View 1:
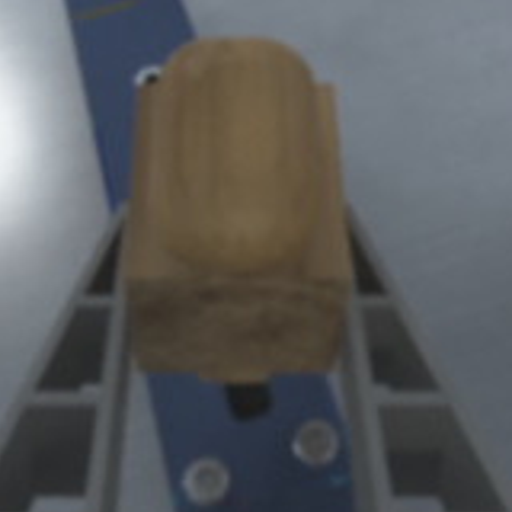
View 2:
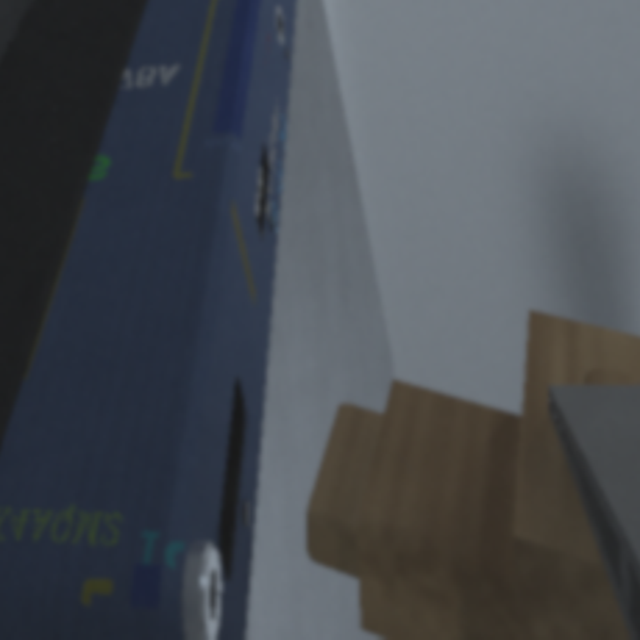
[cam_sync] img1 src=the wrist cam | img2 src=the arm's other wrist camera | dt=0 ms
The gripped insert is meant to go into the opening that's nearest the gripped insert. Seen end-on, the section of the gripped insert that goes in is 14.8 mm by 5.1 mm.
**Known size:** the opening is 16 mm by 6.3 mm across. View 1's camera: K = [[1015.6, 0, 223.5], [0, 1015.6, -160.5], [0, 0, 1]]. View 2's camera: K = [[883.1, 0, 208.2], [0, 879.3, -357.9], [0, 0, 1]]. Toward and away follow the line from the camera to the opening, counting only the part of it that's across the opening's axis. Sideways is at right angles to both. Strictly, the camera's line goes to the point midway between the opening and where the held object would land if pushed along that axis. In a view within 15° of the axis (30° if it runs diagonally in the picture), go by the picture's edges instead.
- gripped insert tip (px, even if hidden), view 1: [233, 333]
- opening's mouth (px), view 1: [240, 370]
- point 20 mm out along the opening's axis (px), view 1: [225, 293]
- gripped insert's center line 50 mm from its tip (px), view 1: [236, 165]
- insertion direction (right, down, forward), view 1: [0.12, 0.86, 0.50]
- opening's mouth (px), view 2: [233, 471]
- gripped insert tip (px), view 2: [324, 474]
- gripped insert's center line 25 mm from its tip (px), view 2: [582, 561]
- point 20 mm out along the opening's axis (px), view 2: [422, 476]
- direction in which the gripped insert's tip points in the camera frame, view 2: [-0.92, 0.03, 0.38]
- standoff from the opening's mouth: 10 mm
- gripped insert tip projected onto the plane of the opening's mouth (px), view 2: [233, 472]
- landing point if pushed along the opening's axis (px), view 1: [240, 371]
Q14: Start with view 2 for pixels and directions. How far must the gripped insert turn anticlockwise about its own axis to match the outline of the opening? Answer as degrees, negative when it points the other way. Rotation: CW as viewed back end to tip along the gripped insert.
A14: 16
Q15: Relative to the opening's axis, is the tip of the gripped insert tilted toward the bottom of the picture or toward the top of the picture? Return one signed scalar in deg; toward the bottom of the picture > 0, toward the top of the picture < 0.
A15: -13
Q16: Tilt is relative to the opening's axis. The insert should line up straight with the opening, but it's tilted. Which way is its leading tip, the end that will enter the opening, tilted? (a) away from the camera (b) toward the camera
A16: a
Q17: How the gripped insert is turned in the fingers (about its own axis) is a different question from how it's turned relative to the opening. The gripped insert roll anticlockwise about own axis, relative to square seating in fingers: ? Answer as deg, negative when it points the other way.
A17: 0
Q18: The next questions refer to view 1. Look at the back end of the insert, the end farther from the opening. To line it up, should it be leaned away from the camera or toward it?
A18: Away
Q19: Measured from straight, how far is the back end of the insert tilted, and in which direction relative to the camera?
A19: 12°, toward the camera
